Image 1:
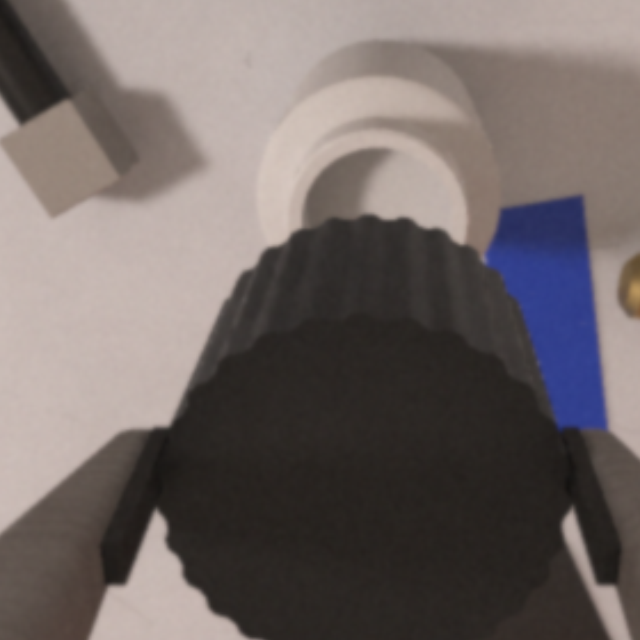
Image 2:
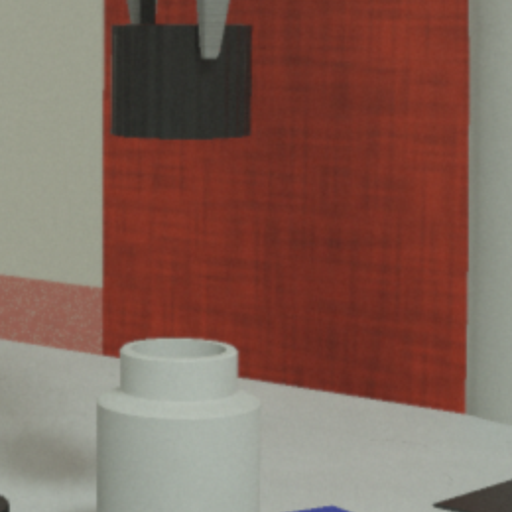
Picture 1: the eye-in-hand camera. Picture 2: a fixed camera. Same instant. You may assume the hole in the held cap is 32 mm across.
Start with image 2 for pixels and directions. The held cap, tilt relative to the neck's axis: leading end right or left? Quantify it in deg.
0°
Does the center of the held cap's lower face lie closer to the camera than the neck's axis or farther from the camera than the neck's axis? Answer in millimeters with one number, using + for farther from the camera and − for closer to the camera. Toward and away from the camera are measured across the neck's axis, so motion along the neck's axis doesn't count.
0
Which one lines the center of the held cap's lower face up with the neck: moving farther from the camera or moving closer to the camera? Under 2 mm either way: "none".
none
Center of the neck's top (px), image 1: [377, 222]
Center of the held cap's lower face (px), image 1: [371, 368]
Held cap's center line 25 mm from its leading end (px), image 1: [365, 481]
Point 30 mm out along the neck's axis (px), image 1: [375, 284]
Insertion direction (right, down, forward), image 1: [0.00, -0.38, 0.93]
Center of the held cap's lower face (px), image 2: [180, 134]
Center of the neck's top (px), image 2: [178, 348]
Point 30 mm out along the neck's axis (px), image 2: [179, 238]
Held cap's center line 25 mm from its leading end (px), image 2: [181, 40]
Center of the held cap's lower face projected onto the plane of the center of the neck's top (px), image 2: [178, 348]
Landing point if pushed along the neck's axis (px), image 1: [377, 223]
